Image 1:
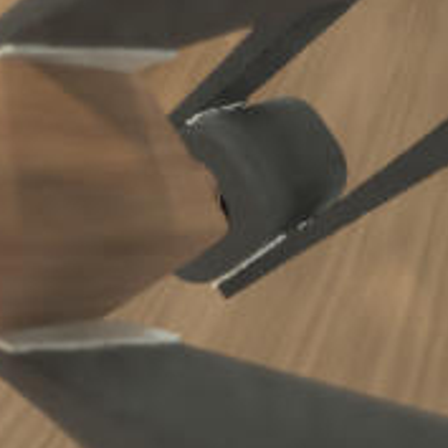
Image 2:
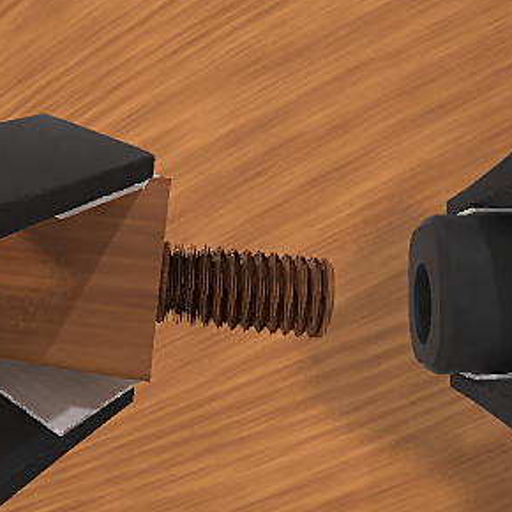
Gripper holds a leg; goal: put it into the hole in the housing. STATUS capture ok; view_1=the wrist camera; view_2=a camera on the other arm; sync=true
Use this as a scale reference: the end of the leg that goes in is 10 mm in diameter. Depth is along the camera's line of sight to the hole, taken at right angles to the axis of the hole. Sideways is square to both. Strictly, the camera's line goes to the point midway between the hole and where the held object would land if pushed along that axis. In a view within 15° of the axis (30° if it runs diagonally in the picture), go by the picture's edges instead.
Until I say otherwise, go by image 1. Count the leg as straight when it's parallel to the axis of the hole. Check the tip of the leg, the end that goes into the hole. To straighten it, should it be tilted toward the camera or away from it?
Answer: Toward the camera
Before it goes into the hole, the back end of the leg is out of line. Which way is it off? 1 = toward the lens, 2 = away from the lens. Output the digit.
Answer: 1
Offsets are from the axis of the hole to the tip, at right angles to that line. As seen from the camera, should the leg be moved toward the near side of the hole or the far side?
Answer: far
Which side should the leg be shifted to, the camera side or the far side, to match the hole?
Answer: The far side, 8.1 mm.
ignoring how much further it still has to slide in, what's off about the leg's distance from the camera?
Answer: it's too close
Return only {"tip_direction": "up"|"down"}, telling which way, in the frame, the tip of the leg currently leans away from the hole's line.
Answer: {"tip_direction": "down"}
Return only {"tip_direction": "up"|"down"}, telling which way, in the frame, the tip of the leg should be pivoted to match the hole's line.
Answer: {"tip_direction": "up"}
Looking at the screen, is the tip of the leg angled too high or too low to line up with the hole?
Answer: Too low
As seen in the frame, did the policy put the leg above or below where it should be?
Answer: Above
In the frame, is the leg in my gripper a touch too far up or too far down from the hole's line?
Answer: up
